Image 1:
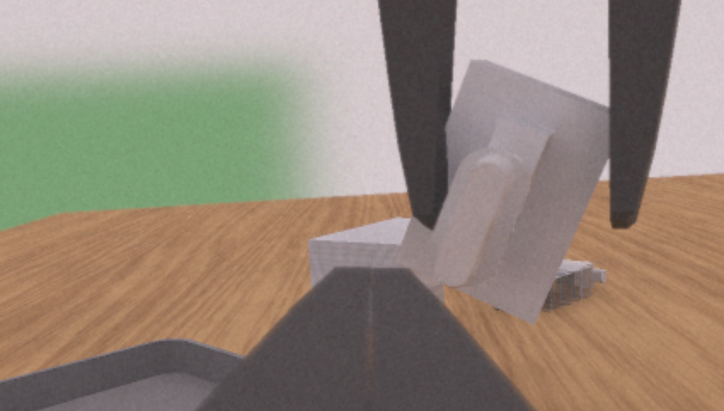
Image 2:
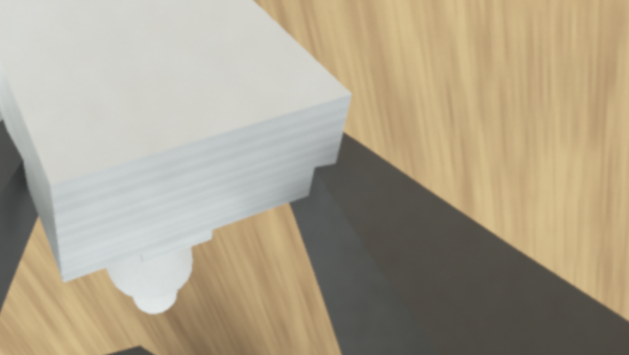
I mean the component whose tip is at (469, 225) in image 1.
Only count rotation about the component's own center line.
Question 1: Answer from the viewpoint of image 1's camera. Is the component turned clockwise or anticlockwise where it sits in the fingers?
Clockwise
